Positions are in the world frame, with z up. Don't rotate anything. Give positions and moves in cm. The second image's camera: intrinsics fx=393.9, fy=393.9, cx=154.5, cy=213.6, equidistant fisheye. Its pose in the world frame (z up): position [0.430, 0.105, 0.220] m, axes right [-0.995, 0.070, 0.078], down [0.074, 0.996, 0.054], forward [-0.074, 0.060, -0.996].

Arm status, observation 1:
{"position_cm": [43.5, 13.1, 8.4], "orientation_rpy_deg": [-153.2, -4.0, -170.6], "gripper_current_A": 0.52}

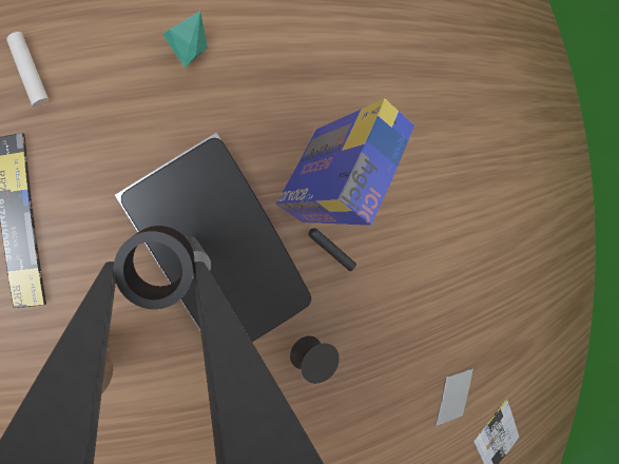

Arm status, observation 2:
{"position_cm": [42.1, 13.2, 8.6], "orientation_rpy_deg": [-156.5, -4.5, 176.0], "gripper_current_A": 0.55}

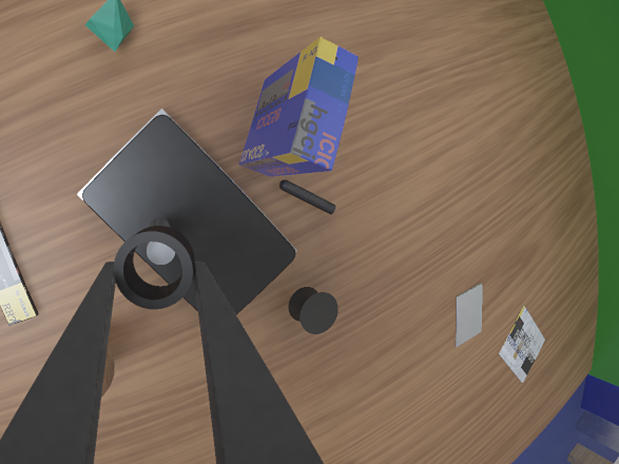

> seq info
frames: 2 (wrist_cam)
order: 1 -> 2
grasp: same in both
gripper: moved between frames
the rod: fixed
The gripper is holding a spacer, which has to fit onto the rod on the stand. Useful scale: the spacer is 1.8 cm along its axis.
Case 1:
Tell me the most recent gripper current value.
0.55 A
